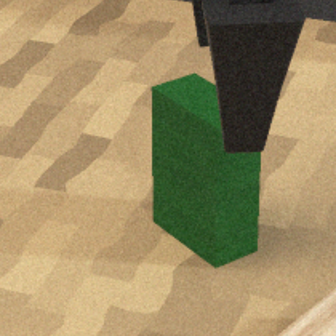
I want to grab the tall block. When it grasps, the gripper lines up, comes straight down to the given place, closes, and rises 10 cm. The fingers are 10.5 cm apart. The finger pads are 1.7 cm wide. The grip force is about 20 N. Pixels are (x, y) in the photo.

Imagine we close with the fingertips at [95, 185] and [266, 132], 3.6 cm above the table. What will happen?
It's held firmly, and lifts cleanly.
